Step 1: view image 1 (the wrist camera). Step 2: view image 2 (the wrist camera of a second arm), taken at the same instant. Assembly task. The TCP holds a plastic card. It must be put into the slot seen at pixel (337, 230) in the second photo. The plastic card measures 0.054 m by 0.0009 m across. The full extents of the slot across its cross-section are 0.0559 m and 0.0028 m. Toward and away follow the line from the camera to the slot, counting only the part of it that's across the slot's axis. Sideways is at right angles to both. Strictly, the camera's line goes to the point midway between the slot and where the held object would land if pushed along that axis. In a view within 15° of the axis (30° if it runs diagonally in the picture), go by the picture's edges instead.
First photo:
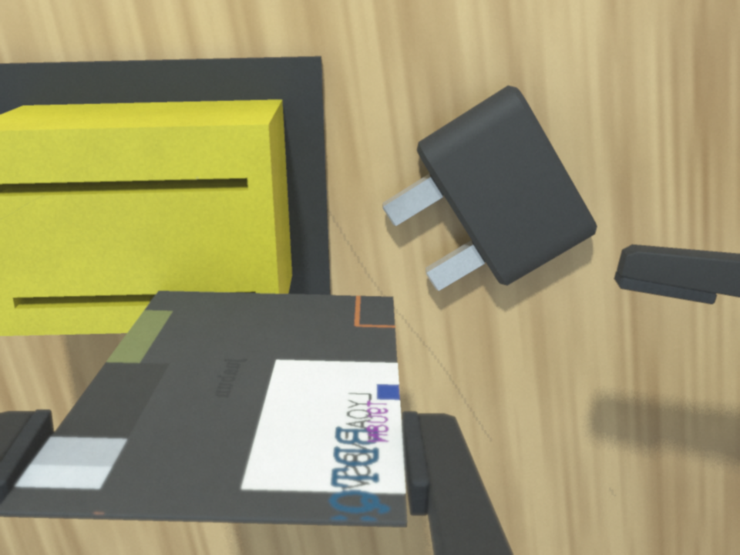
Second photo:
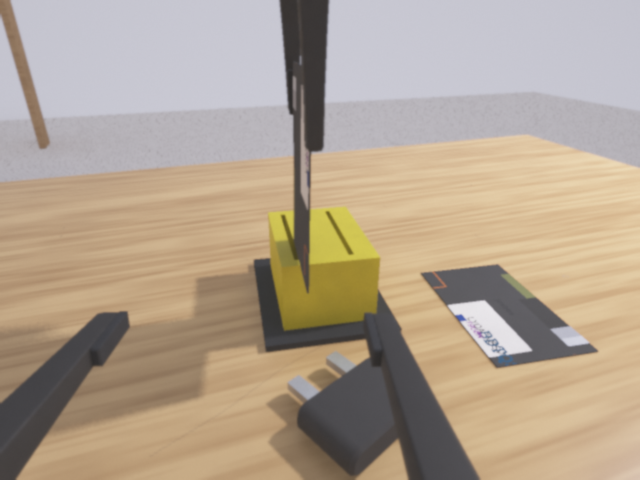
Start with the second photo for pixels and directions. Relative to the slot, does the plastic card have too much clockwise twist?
Yes.
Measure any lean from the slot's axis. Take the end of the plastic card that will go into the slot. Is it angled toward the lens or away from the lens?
Toward the lens
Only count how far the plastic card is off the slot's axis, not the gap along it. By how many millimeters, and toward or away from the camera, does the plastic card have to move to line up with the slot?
37.3 mm away from the camera.
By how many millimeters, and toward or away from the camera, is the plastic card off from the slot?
37.3 mm toward the camera.
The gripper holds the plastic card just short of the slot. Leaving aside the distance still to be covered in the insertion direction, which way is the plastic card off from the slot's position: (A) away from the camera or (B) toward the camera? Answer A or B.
B
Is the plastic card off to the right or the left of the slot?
It's off to the left.
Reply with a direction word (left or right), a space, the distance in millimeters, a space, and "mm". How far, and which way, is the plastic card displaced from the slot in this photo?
left 18.8 mm
